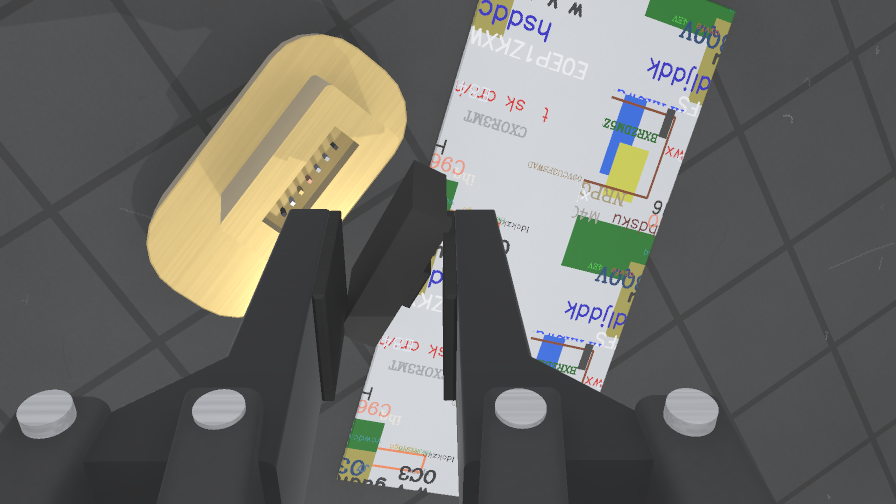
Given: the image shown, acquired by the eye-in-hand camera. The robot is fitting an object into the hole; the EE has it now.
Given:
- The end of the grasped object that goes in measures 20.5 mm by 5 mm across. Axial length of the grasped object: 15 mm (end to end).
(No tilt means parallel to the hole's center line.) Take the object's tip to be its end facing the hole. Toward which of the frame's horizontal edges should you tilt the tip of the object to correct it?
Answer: Toward the bottom edge

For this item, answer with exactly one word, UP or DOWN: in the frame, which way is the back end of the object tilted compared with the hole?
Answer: DOWN

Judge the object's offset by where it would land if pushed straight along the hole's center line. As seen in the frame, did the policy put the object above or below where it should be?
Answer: Below

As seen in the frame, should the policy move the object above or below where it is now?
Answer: Above

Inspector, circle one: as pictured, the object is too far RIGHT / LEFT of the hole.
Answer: Right

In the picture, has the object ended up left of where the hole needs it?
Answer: No

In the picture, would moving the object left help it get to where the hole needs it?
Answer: Yes

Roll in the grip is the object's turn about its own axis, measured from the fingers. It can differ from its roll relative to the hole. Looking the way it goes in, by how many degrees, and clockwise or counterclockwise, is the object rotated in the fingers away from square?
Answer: It's rotated 28° clockwise away from square.

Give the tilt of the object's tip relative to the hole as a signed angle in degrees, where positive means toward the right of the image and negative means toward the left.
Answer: +13°

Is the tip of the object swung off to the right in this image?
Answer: Yes.

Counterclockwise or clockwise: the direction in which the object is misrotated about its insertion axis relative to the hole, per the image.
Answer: counterclockwise
